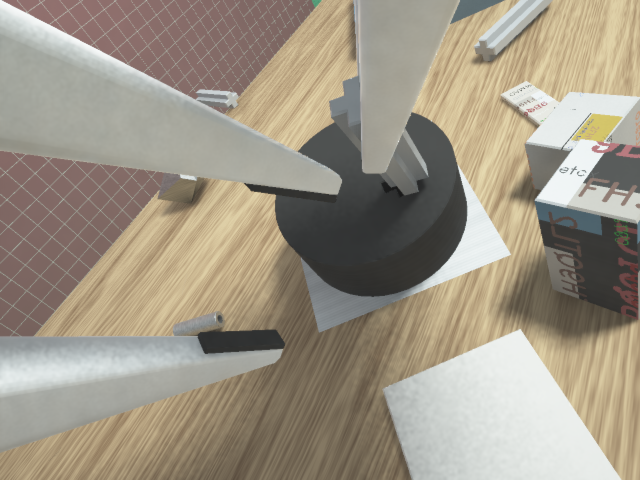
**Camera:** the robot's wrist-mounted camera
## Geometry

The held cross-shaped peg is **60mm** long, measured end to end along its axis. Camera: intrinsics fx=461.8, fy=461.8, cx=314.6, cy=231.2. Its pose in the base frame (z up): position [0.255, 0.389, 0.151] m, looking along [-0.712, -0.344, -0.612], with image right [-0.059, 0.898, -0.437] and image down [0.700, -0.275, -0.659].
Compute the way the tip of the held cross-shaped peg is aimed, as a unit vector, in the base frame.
[-0.47, 0.01, -0.88]

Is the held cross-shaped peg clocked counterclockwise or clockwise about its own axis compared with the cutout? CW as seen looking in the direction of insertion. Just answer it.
clockwise

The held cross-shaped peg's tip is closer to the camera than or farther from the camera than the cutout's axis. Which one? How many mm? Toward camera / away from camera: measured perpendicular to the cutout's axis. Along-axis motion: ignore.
closer, 3 mm

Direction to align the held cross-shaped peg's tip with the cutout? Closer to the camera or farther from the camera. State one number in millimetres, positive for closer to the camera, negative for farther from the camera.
-3

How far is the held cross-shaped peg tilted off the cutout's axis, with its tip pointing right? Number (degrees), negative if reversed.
5.7

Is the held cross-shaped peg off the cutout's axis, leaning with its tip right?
yes

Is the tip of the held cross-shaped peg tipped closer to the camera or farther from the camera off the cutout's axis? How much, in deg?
farther, 14.1°

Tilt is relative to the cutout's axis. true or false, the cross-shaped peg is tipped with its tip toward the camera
false

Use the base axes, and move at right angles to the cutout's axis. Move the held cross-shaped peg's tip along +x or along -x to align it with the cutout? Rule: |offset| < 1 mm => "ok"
-x

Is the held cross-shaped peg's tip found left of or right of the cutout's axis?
right

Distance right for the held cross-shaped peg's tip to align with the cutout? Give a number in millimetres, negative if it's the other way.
-3

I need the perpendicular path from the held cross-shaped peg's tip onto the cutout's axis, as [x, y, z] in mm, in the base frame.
[-2.6, -4.0, 0.8]
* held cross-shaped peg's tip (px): [408, 176]
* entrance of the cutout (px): [400, 179]
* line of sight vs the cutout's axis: 39.2°
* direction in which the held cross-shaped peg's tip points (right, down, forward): [0.43, 0.25, 0.87]
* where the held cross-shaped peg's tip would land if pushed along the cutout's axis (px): [411, 182]
